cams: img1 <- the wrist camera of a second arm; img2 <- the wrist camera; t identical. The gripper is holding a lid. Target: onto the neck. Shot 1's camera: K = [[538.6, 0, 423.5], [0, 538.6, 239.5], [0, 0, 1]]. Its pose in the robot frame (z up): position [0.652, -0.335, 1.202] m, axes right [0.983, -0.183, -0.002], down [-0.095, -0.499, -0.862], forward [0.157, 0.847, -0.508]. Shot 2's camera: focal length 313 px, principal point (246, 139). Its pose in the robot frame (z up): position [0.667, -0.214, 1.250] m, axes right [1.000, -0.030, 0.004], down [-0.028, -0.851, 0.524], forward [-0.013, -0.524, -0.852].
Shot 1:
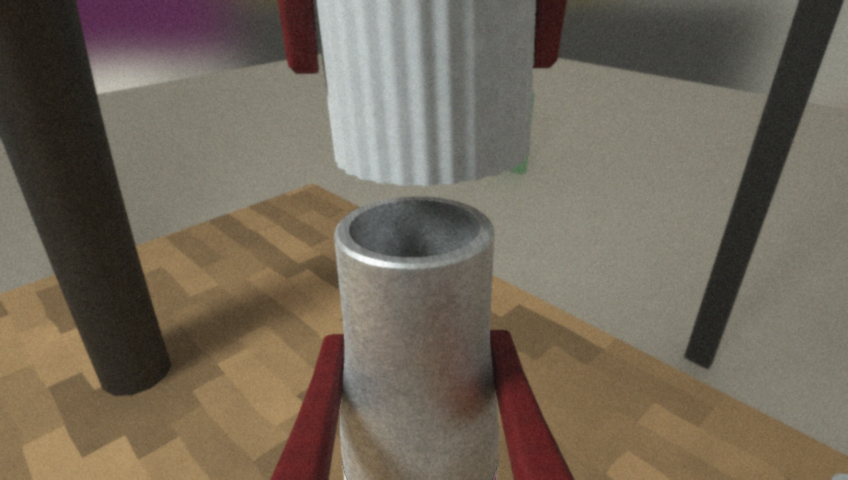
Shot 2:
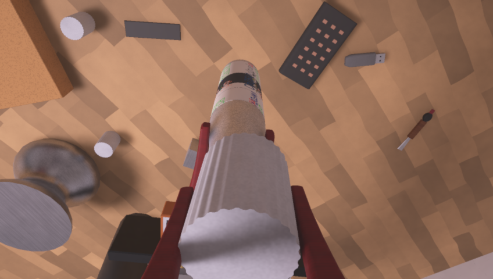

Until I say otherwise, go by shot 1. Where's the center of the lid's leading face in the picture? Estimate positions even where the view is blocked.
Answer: (432, 151)

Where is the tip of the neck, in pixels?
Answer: (414, 225)

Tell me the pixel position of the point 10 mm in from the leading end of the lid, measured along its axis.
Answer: (428, 71)

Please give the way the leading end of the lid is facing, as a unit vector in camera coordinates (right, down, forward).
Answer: [0.05, 0.89, 0.45]

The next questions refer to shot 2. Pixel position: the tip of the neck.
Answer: (234, 177)

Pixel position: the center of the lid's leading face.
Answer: (245, 170)

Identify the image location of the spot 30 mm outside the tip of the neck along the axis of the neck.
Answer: (230, 249)

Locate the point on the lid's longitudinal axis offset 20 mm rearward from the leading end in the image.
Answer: (241, 216)

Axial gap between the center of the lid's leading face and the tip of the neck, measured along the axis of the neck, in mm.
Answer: 7 mm

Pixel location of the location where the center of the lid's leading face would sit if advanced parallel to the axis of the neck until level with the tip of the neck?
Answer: (245, 158)

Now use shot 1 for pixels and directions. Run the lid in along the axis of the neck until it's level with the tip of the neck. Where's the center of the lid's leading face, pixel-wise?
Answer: (432, 200)

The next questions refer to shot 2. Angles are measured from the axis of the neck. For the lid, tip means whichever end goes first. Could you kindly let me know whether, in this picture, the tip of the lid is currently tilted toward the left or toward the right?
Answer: The tip is tilted toward the right.

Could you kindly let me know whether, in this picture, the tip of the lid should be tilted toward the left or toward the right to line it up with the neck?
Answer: The tip should be tilted toward the left.

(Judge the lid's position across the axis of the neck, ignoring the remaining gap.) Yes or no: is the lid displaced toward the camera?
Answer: Yes

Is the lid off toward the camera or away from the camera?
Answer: toward the camera

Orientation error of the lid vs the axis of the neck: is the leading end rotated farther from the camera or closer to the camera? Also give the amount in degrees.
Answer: 1 degree farther

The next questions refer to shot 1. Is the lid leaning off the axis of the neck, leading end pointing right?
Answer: Yes

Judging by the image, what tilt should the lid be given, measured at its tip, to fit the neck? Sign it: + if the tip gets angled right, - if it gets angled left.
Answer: -2°
